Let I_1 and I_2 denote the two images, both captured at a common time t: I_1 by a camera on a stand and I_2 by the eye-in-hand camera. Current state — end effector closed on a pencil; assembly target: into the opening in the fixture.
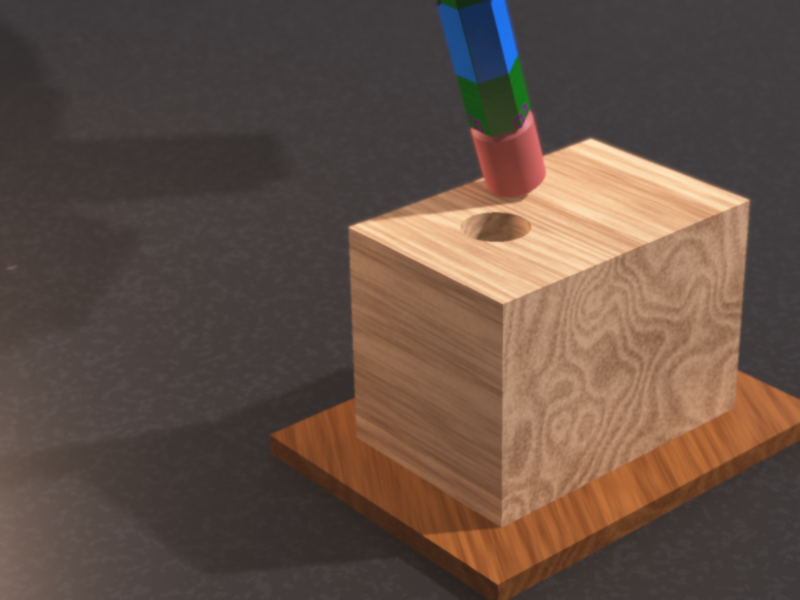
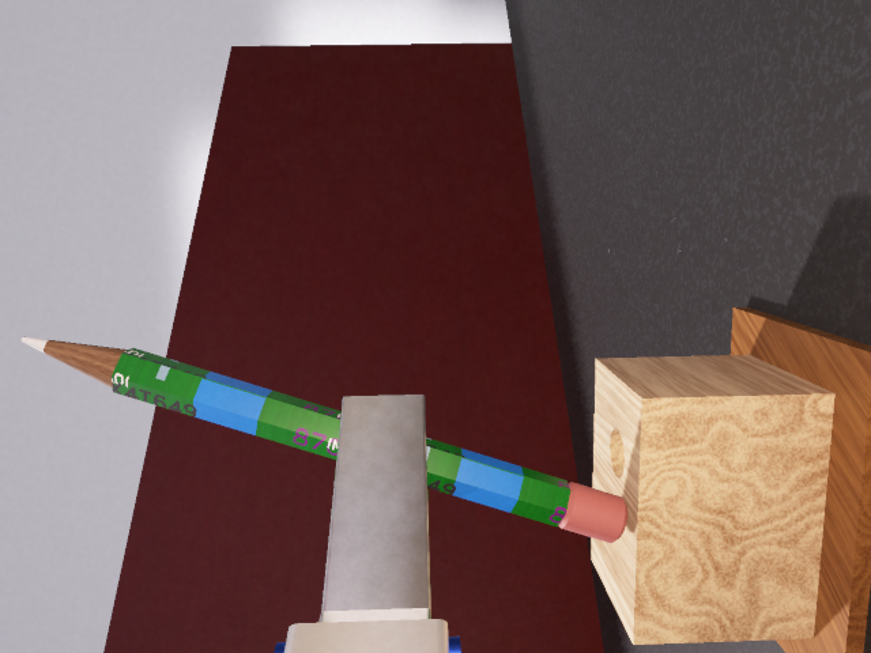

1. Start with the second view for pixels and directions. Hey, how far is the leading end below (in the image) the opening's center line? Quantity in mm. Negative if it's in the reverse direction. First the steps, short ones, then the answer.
Leading end at (619, 521), opening at (616, 452)
Gap along the axis ≈ 1.4 mm
Pushed straight in, it lands at (626, 520)
Its miss has a component of 68.3 px down in the image
Scale that way ≈ 4.71 px/mm
Offset = 68.3 / 4.71 = 14.5 mm
So: +14.5
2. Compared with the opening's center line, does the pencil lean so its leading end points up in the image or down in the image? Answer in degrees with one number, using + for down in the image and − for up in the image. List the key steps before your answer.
Leading end at (619, 521)
50 mm back along its center line: (396, 453)
If it were straight, that would be at (385, 528)
The difference has a component of 74.7 px up in the image
At about 4.85 px/mm, that's 74.7 / 4.85 = 15.4 mm
Its back end leans asin(15.4 / 50) = 18° that way, so its leading end points down in the image
So: +18
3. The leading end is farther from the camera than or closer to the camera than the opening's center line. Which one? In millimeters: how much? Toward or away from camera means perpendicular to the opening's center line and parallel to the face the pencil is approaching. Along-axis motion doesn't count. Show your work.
The second view: leading end at (619, 521), opening at (616, 452)
The first view: leading end at (516, 181), opening at (495, 226)
Let g be the gap along the axis, d the offset away from the second view's camera, and s the offset downward in the second view
s ≈ 14.5 mm
In the second view it looks 0.5 mm out along the axis: 0.96 g + 0.27 d - 0.01 s = 0.5
In the first view it looks 3.4 mm across the axis (right is positive): 0.92 d + 0.4 s = 3.4
Solving: g = 1.4 mm, d = -2.6 mm
So: Closer, 2.6 mm
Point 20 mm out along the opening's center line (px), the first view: (496, 106)
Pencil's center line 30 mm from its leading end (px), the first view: (477, 29)
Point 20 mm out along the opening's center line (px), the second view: (527, 455)
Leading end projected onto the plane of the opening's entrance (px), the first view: (516, 189)
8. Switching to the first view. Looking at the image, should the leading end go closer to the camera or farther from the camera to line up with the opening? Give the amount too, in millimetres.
Closer, 14.4 mm
